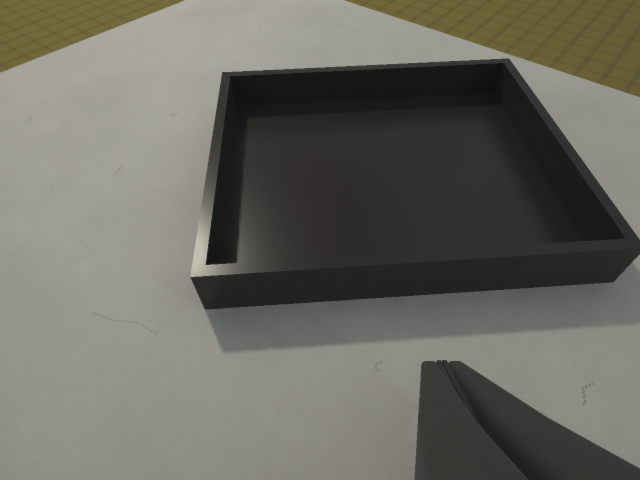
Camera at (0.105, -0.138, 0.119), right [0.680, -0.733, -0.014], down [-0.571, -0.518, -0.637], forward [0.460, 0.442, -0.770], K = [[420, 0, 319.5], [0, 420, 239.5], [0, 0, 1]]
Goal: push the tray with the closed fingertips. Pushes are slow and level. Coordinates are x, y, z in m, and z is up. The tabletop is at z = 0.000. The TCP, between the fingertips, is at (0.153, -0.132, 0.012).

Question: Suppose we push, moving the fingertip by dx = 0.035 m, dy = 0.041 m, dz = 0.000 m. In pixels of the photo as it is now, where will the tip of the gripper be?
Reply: (391, 231)

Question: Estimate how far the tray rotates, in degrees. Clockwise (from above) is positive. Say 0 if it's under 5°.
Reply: 0
